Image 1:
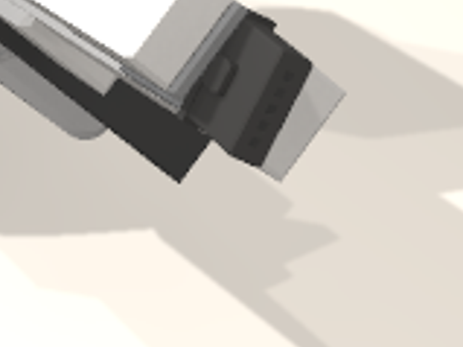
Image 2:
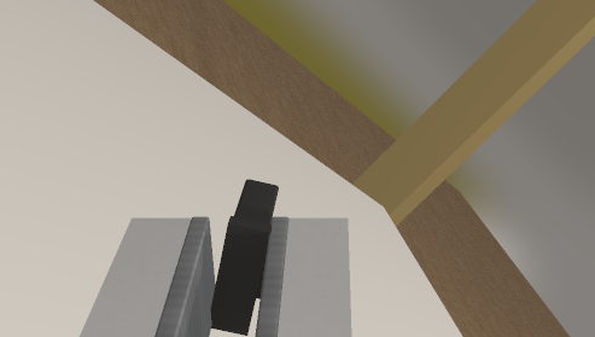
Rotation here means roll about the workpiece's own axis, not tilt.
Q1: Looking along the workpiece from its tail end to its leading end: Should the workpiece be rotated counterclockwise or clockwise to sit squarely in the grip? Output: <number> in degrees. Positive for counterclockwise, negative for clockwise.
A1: 13

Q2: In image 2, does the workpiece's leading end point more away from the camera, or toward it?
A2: away
